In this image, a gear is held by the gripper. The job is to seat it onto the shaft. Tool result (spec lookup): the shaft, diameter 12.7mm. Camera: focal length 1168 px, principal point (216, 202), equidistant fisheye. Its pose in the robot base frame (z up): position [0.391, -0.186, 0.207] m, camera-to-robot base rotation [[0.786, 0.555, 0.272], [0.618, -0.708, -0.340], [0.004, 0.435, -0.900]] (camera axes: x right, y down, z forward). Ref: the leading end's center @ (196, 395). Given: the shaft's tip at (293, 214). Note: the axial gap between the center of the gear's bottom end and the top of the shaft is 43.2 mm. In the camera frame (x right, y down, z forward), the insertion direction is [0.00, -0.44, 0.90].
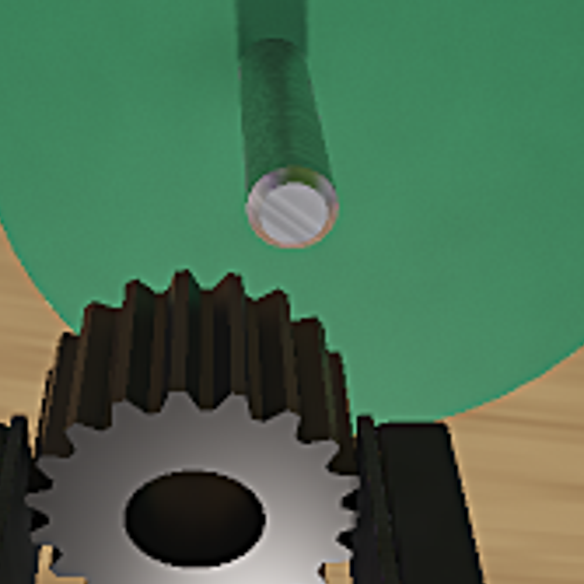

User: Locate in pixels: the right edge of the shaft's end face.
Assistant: (327, 211)

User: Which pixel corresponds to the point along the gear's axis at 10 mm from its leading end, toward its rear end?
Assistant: (195, 460)

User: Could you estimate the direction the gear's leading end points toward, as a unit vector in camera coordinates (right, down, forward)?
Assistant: [0.00, -0.50, 0.87]

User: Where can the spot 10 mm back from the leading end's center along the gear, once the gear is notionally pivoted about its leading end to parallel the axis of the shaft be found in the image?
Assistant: (195, 454)

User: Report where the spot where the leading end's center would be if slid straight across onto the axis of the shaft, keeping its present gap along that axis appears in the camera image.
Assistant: (318, 398)

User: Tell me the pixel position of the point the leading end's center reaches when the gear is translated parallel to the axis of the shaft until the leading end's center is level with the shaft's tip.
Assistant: (200, 210)

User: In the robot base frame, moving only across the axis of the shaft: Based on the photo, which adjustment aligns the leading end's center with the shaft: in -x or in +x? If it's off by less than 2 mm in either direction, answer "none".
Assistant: +x

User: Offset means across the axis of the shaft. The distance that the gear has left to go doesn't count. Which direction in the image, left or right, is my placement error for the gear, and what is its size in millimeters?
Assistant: Left, 12.6 mm

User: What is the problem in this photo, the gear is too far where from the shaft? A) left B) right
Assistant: A

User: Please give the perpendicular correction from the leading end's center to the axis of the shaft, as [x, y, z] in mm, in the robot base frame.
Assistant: [10.3, 7.5, 0.0]

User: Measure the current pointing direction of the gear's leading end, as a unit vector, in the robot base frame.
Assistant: [-0.04, 0.06, -1.00]

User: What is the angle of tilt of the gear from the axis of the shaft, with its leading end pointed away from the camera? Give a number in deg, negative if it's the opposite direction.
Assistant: -4.1

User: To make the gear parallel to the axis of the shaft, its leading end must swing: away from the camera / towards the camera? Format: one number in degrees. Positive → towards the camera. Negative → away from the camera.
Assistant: -4.1
